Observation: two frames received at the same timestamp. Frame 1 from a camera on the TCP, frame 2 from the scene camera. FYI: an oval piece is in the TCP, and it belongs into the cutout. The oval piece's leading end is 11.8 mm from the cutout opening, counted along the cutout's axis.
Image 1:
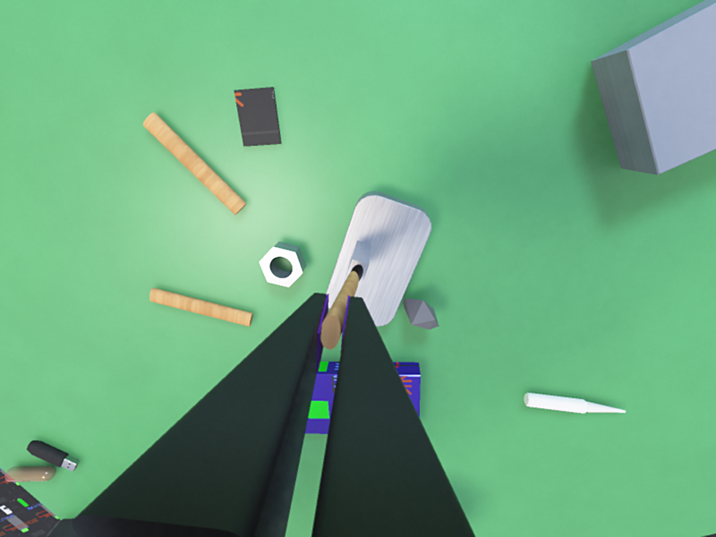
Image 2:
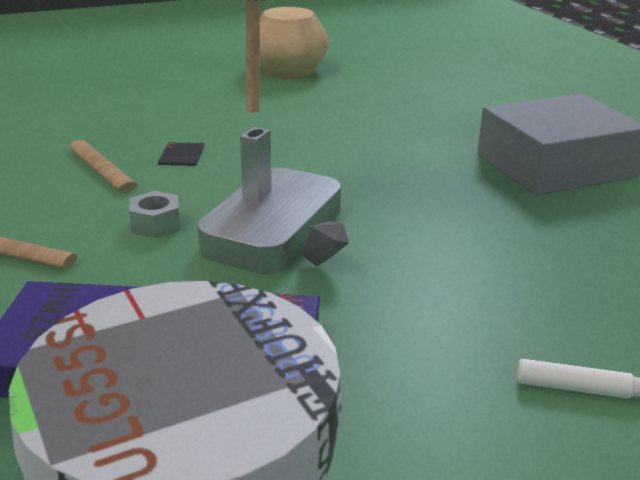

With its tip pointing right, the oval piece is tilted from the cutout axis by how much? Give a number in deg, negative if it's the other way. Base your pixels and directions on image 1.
3
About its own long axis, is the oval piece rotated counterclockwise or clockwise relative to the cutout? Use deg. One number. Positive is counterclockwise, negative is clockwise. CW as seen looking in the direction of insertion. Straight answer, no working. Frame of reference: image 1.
14
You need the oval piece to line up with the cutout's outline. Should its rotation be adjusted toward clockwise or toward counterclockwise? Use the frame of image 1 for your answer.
It should be adjusted toward clockwise.
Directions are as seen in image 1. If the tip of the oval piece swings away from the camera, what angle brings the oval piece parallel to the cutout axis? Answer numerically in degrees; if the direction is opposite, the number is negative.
-11
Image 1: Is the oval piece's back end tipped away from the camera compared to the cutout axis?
no
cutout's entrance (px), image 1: [356, 274]
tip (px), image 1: [352, 282]
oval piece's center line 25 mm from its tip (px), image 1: [347, 293]
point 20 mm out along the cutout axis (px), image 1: [353, 289]
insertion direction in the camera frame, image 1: [0.07, -0.37, 0.93]
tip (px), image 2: [252, 111]
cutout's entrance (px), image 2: [255, 133]
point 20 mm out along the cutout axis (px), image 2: [254, 96]
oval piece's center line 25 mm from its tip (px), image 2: [252, 61]
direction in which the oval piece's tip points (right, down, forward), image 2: [-0.03, 0.95, 0.31]
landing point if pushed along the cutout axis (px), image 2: [253, 132]
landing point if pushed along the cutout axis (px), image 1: [354, 273]
